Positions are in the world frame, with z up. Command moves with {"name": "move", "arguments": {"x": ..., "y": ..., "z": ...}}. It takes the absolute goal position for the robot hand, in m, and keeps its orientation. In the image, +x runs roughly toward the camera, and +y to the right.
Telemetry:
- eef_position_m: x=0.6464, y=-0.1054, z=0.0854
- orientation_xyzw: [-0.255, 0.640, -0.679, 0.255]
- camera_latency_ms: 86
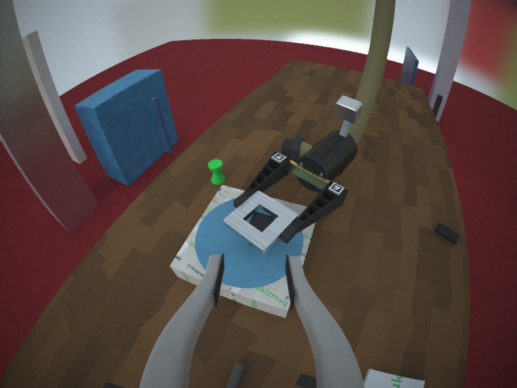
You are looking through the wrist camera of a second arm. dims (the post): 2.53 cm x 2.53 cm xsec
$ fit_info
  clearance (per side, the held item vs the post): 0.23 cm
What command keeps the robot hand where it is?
{"name": "move", "arguments": {"x": 0.6464, "y": -0.1054, "z": 0.0854}}
